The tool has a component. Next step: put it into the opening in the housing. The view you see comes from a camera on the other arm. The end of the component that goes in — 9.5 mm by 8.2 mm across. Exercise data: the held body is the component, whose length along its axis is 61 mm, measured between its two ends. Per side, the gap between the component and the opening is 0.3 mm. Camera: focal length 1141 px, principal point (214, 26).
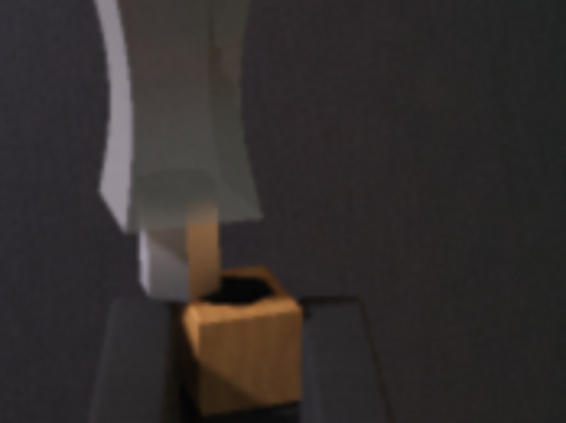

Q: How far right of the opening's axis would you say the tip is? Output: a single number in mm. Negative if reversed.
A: -6.1
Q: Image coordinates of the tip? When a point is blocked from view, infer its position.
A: (180, 288)
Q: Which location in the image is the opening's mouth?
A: (233, 290)
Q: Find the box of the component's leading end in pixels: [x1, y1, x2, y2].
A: [144, 276, 217, 301]
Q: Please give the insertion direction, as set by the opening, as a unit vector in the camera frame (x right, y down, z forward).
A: [0.03, 0.99, 0.17]
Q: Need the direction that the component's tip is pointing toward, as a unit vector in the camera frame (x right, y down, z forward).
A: [0.04, 0.99, 0.12]
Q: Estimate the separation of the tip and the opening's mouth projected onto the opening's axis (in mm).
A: 0.4 mm
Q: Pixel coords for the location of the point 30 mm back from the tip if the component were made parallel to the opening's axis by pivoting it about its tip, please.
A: (171, 32)
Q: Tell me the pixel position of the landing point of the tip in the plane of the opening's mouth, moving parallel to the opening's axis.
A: (180, 291)
